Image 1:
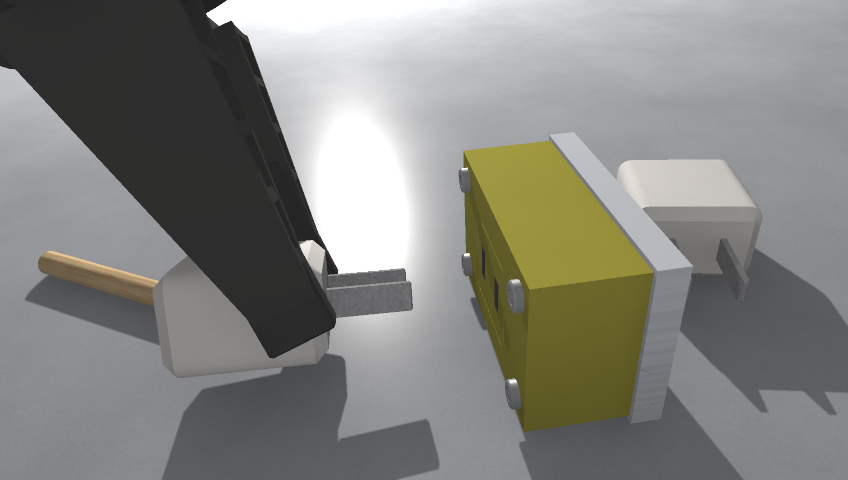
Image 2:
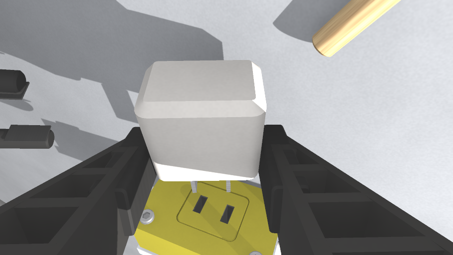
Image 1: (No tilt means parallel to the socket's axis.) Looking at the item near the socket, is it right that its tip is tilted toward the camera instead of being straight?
No
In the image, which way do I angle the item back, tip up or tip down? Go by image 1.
Tip up
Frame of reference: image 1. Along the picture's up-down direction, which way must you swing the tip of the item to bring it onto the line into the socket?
Upward
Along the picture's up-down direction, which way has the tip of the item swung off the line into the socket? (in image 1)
Downward
